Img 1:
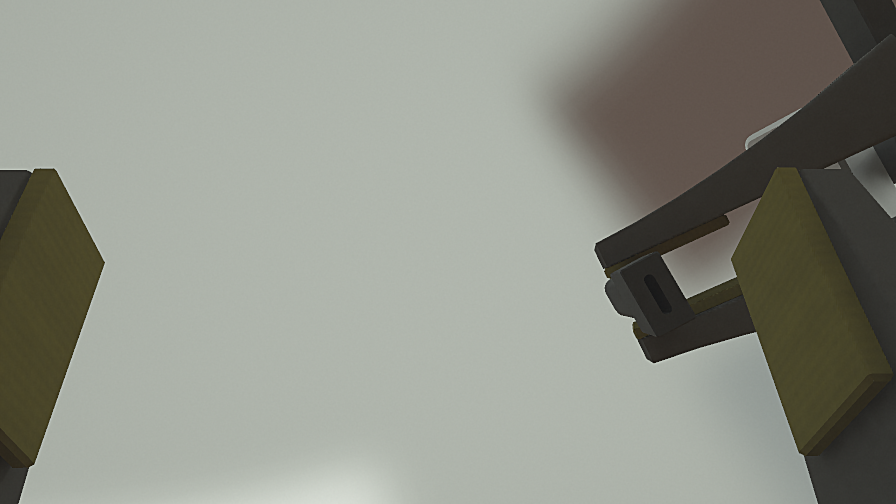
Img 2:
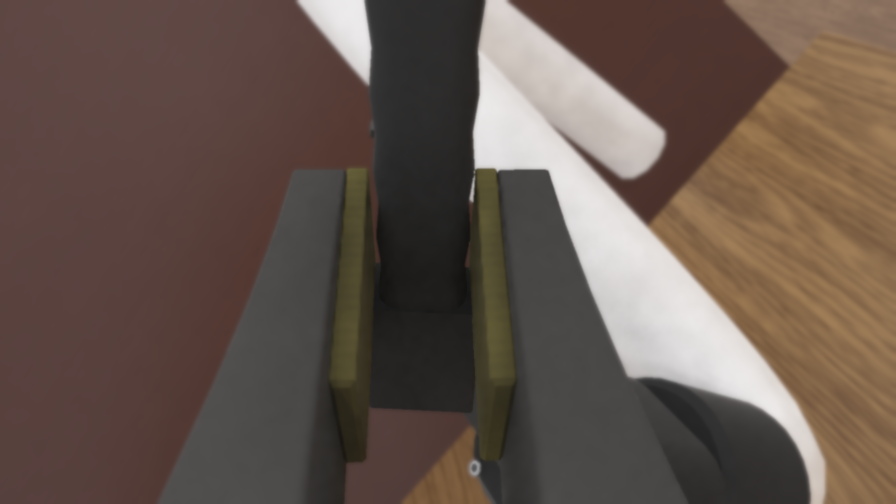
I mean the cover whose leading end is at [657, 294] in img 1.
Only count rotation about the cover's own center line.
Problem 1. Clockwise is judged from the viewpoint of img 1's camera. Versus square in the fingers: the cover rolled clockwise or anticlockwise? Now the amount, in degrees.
4 degrees anticlockwise

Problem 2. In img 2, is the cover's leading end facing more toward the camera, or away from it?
Away

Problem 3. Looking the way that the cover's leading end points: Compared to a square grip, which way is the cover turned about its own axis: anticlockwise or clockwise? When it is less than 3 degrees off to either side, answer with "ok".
Clockwise

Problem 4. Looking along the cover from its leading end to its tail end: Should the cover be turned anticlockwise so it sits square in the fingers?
No

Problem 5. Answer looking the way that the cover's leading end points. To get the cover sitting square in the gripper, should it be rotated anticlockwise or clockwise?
Anticlockwise
